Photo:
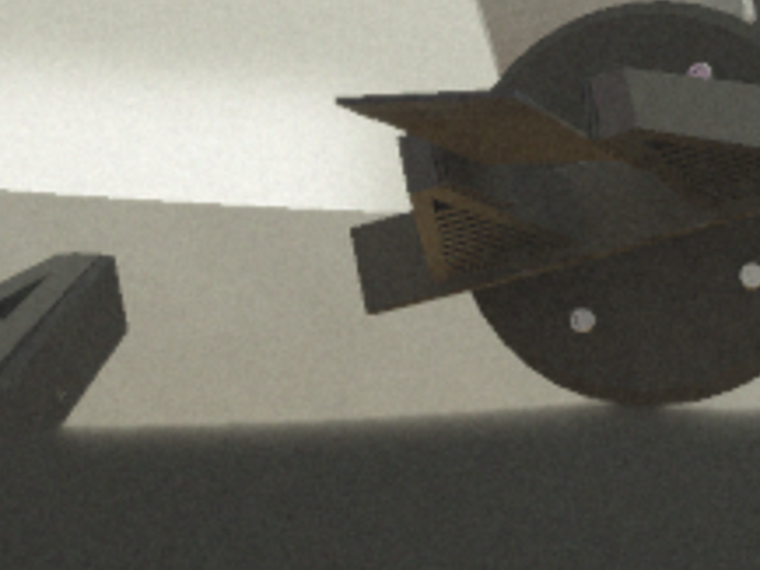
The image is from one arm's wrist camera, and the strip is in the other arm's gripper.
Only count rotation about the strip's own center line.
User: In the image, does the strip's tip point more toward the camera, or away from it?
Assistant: Toward
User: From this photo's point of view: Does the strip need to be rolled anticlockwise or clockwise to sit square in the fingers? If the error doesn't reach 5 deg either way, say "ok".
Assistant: Anticlockwise
